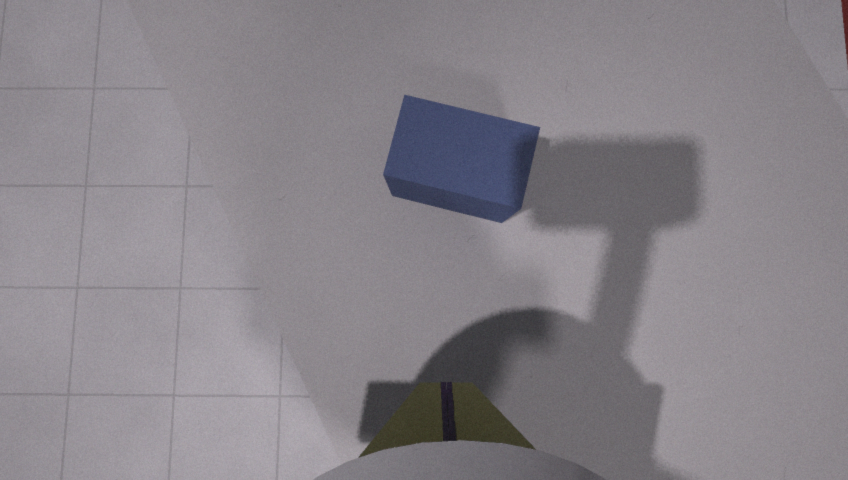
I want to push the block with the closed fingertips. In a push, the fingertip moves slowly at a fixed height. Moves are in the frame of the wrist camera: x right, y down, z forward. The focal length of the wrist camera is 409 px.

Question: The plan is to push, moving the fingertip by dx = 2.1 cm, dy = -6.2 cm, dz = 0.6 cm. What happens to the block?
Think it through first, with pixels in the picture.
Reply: The push goes from [445, 389] to [510, 190].
In the picture, it goes mostly up.
The center of mass is at [458, 165].
The push's line passes right of the center of mass.
Pushing up, right of the center of mass, turns it counterclockwise.
Answer: It slides, and turns counterclockwise by about 20° (seen from above).
